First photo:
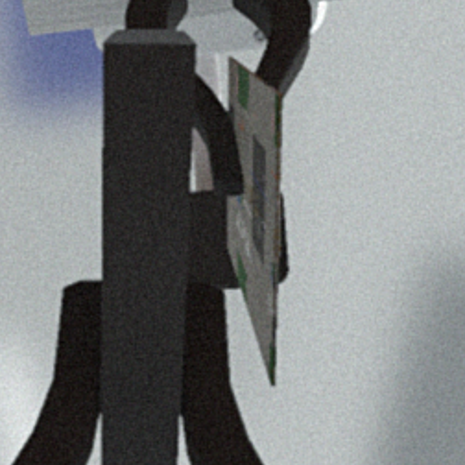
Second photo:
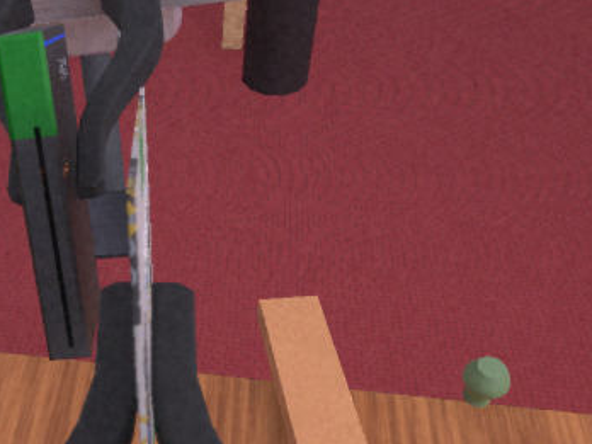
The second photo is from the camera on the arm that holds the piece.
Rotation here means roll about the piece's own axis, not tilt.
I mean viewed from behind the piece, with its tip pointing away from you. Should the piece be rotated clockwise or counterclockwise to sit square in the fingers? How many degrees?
Clockwise, 3 degrees
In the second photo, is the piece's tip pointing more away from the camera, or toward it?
Away
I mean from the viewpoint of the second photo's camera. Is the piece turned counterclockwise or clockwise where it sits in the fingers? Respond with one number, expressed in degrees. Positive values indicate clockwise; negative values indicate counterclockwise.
-3
